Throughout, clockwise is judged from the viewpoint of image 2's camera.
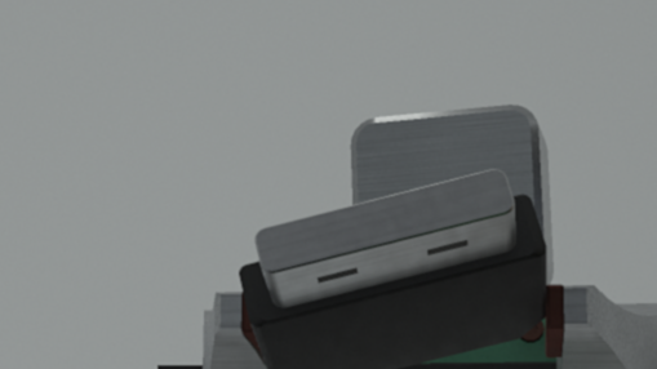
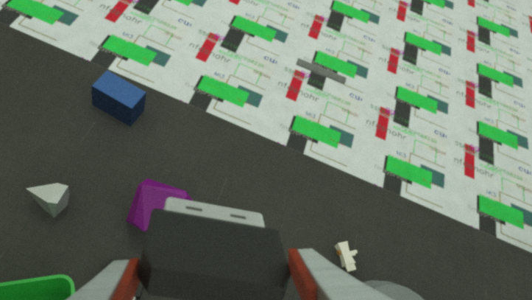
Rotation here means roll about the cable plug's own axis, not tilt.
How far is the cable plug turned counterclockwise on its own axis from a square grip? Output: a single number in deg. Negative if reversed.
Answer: -14.6
